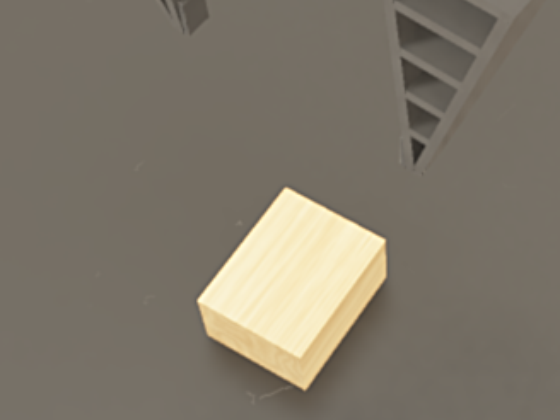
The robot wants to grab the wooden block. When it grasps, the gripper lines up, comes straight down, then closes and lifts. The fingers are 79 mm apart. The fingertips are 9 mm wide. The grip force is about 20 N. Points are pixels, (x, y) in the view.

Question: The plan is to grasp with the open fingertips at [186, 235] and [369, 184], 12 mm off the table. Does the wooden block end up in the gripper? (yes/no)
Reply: no
